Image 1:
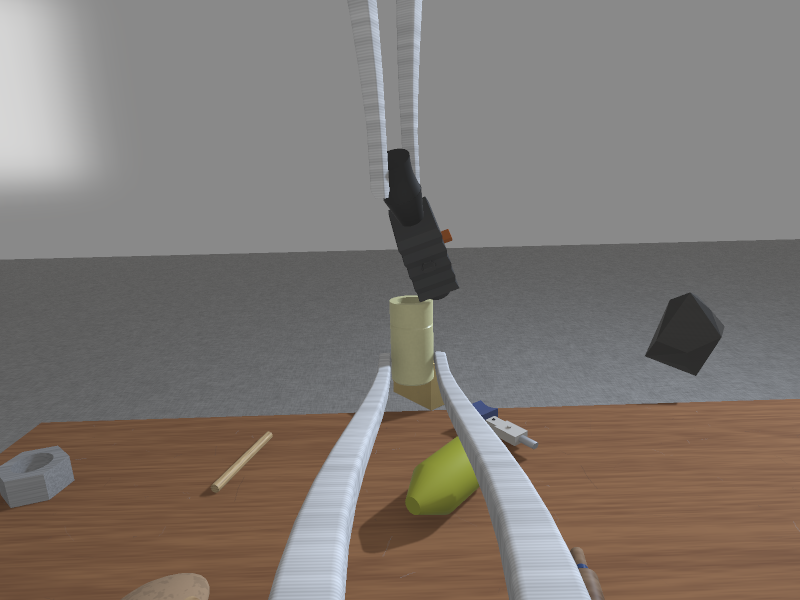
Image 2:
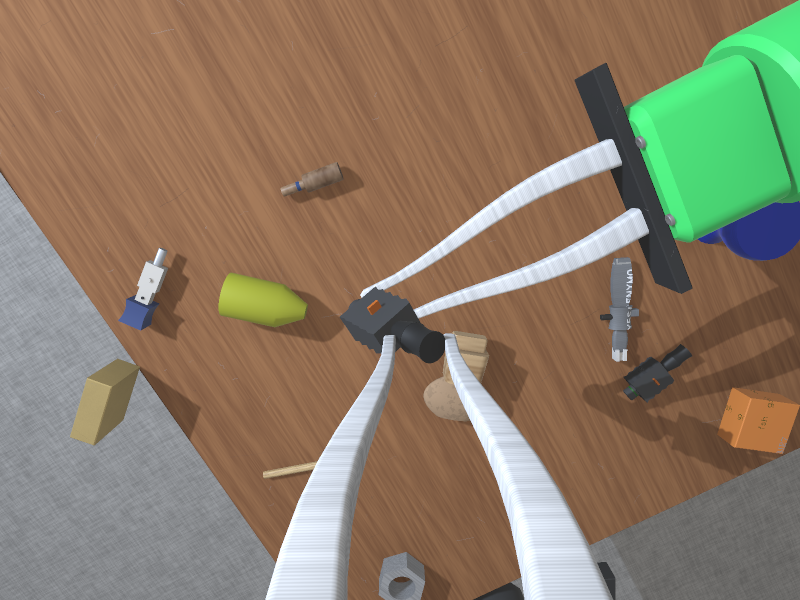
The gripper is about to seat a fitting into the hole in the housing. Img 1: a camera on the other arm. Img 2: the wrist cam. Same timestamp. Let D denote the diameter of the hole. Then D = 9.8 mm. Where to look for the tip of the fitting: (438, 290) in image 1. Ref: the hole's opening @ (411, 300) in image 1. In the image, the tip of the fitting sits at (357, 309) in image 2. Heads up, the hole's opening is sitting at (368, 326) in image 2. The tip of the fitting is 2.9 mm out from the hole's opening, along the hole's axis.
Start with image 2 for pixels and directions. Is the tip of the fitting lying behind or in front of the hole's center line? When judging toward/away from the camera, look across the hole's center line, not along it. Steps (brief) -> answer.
Image 2: tip at (357, 309), hole at (368, 326)
Image 1: tip at (438, 290), hole at (411, 300)
Let g be the gap along the axis, d the offset away from image 2's camera, and s the offset to the right in image 2
s ≈ -6.5 mm
In image 2 it looks -5.8 mm out along the axis: 0.31 g + 0.95 d + 0.05 s = -5.8
In image 1 it looks 2.9 mm out along the axis: 0.97 g + 0.16 d - 0.16 s = 2.9
Solving: g = 3.0 mm, d = -6.8 mm
=> in front
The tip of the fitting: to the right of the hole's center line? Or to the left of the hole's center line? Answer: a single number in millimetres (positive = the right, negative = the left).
-6.5
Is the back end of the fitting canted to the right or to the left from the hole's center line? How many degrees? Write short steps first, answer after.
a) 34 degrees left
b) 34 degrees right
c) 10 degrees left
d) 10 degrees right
Tip at (357, 309)
50 mm back along its center line: (431, 346)
If it were straight, that would be at (341, 351)
The difference has a component of 85.4 px to the right
At about 3.09 px/mm, that's 85.4 / 3.09 = 27.6 mm
Its back end leans asin(27.6 / 50) = 34° that way, so its tip points to the left
=> b
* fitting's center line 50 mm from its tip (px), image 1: (391, 163)
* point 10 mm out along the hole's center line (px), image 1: (410, 270)
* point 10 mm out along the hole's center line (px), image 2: (366, 334)
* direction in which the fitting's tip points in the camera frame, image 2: [-0.56, -0.23, 0.80]
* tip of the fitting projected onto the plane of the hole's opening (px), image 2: (357, 307)
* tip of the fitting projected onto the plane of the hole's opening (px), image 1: (438, 299)
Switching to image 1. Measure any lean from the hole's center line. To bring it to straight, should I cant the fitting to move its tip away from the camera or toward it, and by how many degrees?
Tip toward the camera, 32°
